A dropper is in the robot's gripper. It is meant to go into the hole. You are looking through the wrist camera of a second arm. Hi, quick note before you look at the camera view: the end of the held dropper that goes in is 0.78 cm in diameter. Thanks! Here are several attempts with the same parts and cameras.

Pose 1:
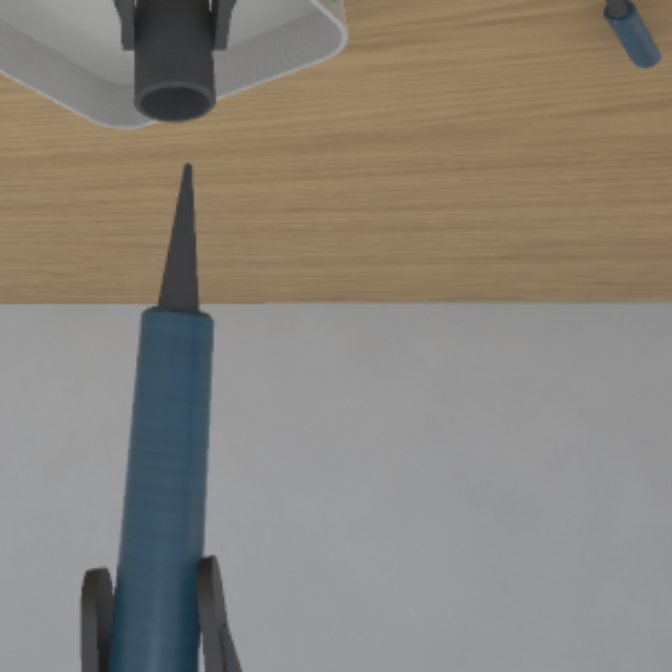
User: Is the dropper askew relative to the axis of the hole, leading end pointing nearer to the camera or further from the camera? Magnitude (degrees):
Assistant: nearer, 6°
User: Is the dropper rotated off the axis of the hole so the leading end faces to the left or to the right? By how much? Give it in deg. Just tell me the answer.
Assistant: right, 6°
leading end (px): x=188, y=164
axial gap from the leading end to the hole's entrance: 6 mm

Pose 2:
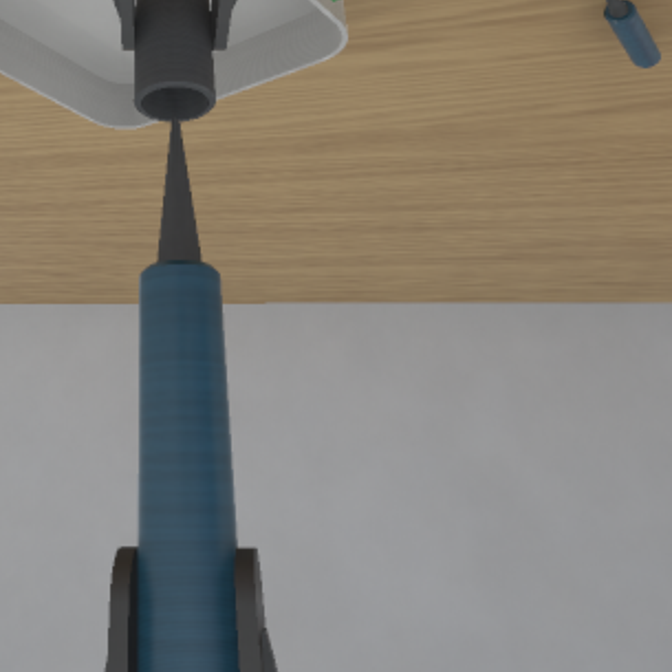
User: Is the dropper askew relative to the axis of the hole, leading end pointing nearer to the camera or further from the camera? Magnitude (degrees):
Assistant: 0°
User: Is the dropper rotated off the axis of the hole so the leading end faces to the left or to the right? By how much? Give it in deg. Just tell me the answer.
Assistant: 0°
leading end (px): x=175, y=120
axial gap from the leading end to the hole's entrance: 3 mm

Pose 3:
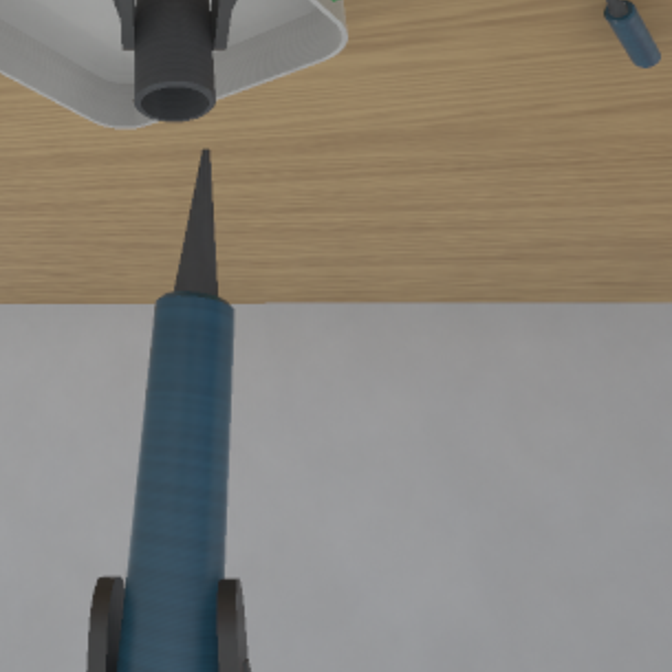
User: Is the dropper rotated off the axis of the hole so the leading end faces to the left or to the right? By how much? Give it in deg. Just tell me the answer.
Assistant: right, 7°
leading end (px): x=206, y=150
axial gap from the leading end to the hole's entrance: 7 mm
